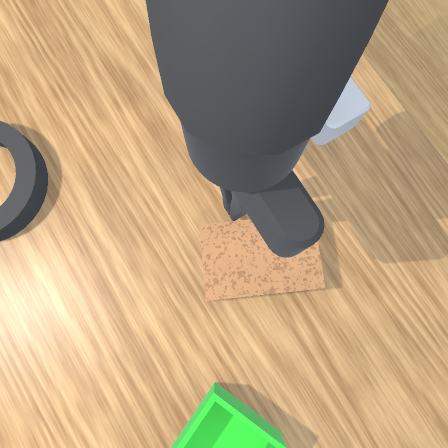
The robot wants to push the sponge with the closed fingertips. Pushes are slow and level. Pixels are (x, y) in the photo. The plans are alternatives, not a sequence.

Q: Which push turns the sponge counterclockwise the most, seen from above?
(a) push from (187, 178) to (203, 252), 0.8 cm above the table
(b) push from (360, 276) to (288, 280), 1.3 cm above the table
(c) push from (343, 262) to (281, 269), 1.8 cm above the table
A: (a)

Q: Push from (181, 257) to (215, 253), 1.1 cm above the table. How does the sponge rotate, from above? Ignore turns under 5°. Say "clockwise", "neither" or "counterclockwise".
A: neither

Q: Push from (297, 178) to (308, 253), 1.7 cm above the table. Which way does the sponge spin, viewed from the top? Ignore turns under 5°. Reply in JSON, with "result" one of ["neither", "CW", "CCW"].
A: {"result": "CW"}
